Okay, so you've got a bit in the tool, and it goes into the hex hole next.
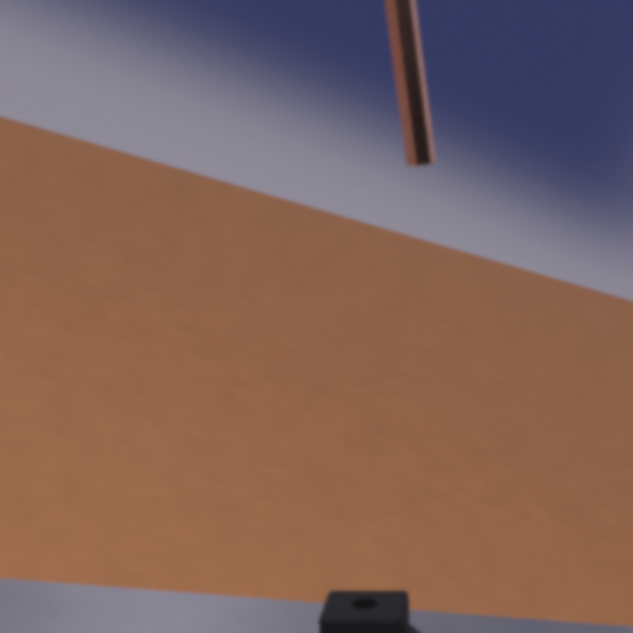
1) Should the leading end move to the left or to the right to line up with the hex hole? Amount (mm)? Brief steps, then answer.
Leading end at (421, 165), hex hole at (364, 603)
Gap along the axis ≈ 48.9 mm
Pushed straight in, it lands at (431, 604)
Its miss has a component of 67.0 px to the right
Scale that way ≈ 8.7 px/mm
Offset = 67.0 / 8.7 = 7.7 mm
Answer: left, 7.7 mm
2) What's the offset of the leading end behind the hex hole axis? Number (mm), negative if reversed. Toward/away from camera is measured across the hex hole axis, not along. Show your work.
Leading end at (421, 165), hex hole at (364, 603)
Gap along the axis ≈ 48.9 mm
Pushed straight in, it lands at (431, 604)
Its miss has a component of 3.3 px toward the viewer
Scale that way ≈ 3.34 px/mm
Offset = 3.3 / 3.34 = 1.0 mm
Answer: -1.0
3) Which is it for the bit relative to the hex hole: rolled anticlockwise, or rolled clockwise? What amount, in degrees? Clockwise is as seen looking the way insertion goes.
Unclear from this view: somewhere between 3° anticlockwise and 31° anticlockwise. A closer look or another angle would help.
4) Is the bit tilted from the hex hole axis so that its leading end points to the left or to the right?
right
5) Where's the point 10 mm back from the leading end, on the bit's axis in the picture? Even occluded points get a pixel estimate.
(408, 62)
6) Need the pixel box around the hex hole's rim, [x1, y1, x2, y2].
[350, 598, 378, 608]
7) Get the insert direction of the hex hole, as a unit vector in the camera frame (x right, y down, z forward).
[0.00, 0.94, 0.34]
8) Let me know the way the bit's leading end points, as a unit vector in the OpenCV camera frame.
[0.11, 0.94, 0.33]
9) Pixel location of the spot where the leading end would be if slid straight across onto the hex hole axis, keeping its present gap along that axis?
(346, 165)
